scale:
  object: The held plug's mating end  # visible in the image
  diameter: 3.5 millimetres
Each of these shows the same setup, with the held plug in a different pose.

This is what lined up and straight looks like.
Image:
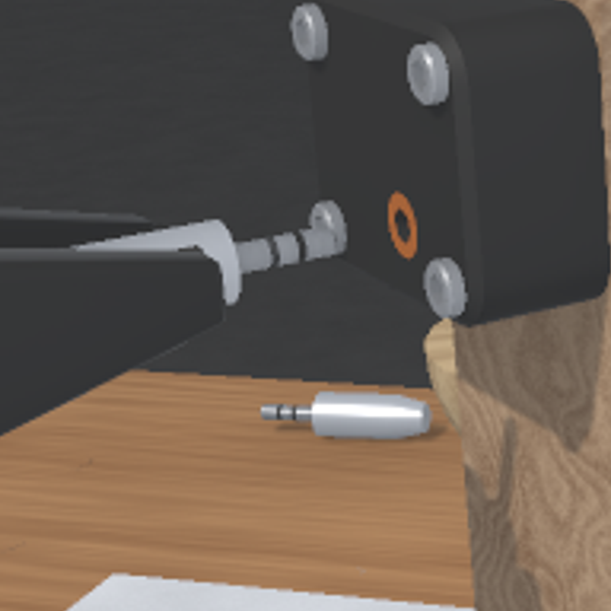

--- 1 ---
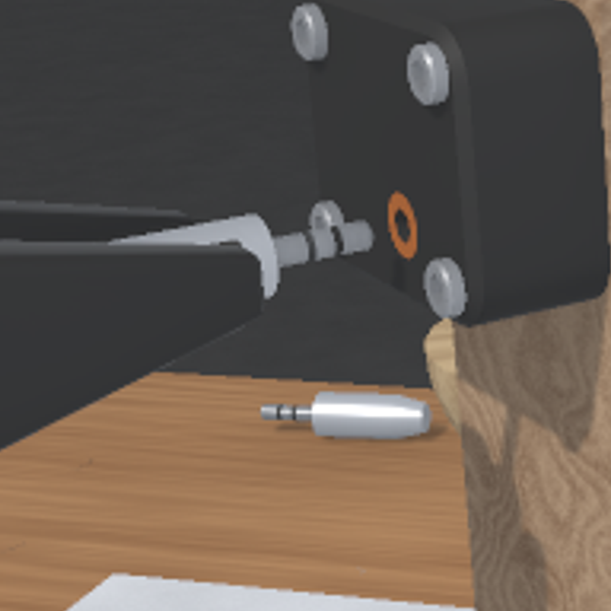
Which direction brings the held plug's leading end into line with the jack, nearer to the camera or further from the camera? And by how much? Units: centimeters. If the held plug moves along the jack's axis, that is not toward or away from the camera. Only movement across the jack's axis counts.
nearer, 0.01 cm
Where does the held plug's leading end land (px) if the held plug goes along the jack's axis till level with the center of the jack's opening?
(402, 227)
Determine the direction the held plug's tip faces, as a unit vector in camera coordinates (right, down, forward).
[0.87, -0.21, 0.45]
